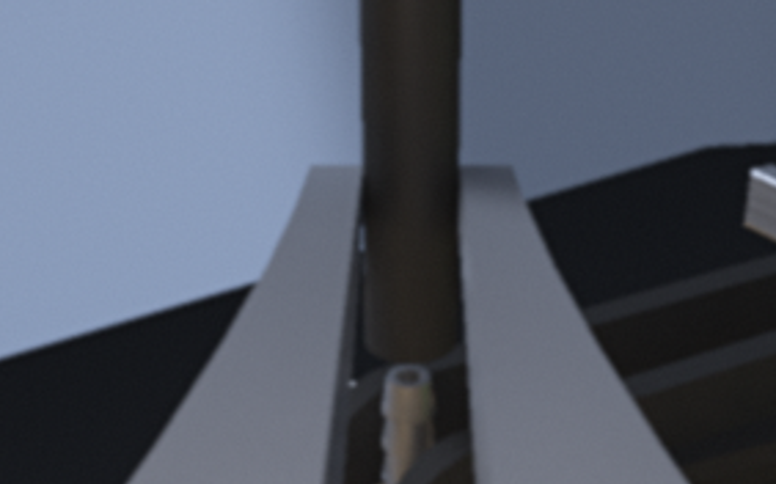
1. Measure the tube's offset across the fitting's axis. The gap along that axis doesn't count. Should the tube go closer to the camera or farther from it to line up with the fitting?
Closer
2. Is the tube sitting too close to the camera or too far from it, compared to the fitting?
Too far
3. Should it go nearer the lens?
Yes
